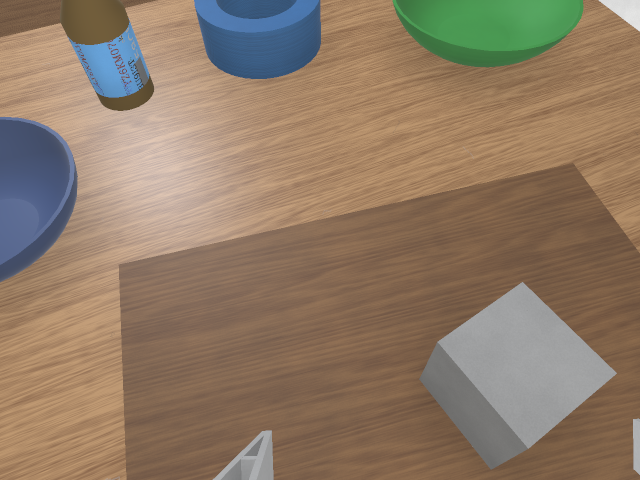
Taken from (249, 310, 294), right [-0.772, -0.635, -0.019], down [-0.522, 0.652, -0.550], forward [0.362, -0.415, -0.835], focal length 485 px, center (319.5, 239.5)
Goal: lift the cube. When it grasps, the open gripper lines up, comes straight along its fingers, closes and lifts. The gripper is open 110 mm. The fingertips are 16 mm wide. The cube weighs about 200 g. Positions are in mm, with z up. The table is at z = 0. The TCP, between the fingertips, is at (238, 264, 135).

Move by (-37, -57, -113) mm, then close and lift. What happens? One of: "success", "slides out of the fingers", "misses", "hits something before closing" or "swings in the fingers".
slides out of the fingers
